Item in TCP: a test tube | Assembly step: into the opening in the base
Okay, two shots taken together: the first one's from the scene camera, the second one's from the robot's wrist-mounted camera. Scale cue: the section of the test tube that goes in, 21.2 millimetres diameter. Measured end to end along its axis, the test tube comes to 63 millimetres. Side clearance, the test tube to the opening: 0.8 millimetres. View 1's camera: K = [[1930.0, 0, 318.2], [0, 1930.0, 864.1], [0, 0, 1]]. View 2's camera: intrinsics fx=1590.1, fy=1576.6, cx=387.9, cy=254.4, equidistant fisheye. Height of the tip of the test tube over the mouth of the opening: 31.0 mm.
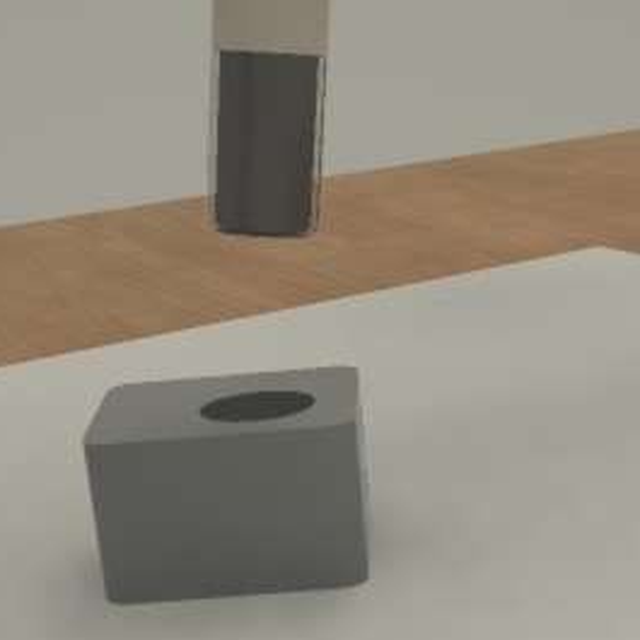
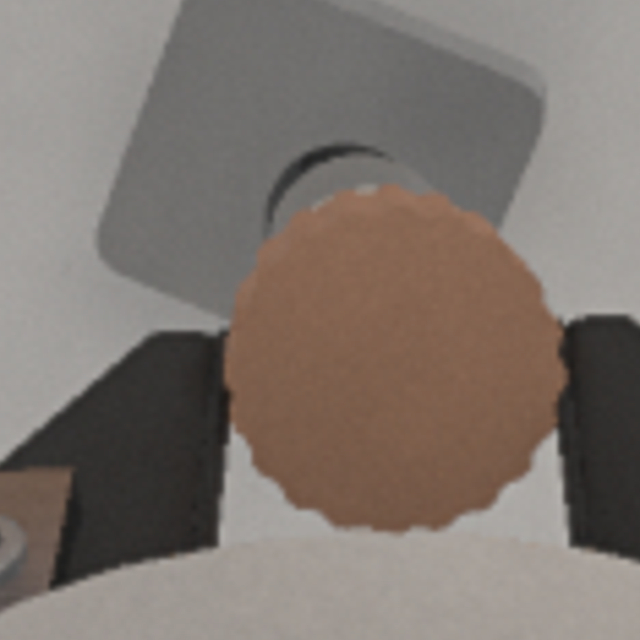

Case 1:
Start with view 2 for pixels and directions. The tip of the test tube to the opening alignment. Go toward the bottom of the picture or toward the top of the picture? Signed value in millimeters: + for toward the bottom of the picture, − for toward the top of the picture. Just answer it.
+3.8

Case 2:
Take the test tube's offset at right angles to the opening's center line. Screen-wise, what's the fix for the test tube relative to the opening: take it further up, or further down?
Take it further down on the screen.

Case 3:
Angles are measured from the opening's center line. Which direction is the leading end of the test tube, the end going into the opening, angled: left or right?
left

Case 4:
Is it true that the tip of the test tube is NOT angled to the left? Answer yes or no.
no

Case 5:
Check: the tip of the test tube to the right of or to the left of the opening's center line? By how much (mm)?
5.7 mm right

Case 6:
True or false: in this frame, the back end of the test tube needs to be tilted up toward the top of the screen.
False

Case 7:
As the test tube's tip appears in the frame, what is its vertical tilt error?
Tip tilted down
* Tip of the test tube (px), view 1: [262, 232]
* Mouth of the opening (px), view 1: [257, 406]
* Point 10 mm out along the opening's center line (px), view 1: [251, 353]
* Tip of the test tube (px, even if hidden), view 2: [360, 244]
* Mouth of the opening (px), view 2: [346, 225]
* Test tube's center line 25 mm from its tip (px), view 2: [370, 283]
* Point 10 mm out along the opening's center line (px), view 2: [336, 240]
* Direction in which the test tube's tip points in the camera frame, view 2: [-0.06, -0.17, 0.98]
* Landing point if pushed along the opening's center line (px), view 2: [388, 199]
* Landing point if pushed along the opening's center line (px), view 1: [278, 396]
